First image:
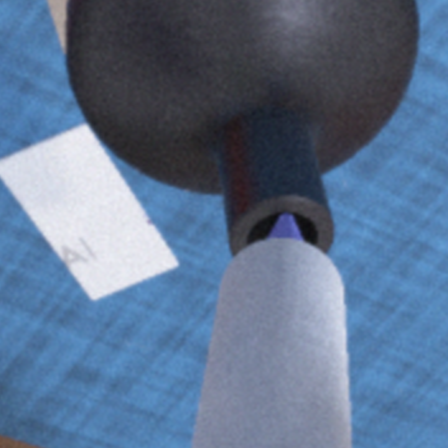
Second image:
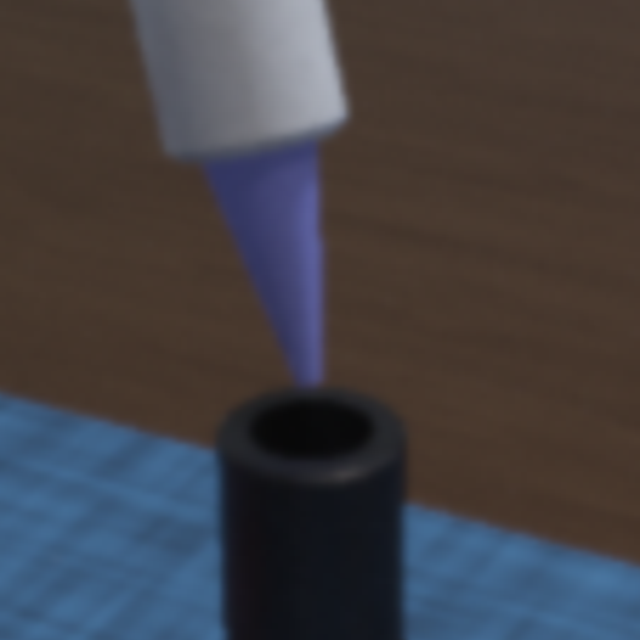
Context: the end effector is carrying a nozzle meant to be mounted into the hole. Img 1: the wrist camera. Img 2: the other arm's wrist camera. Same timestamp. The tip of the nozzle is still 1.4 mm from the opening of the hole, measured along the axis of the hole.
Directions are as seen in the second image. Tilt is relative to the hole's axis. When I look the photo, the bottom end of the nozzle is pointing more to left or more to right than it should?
right

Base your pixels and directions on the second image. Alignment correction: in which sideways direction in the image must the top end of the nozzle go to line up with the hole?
Right

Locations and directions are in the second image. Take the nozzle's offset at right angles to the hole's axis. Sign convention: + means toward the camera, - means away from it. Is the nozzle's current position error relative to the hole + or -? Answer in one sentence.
The error is -.

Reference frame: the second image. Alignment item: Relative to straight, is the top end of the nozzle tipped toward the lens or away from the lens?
The top end is tipped 18° away from the lens.

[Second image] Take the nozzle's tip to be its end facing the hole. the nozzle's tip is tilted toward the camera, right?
yes
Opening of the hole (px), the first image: (282, 239)
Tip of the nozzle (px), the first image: (286, 220)
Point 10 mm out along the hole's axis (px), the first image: (293, 297)
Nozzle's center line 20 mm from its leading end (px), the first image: (281, 298)
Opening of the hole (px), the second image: (311, 429)
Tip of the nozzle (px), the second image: (309, 382)
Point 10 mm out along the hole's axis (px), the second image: (309, 310)
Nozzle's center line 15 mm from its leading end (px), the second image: (268, 191)
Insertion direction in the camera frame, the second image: [-0.01, 0.89, 0.46]
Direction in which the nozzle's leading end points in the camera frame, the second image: [0.20, 0.97, 0.17]
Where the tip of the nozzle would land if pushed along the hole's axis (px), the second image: (309, 399)
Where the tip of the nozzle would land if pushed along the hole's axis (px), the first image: (284, 212)

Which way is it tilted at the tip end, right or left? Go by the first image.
right

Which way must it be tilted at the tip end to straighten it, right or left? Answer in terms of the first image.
left
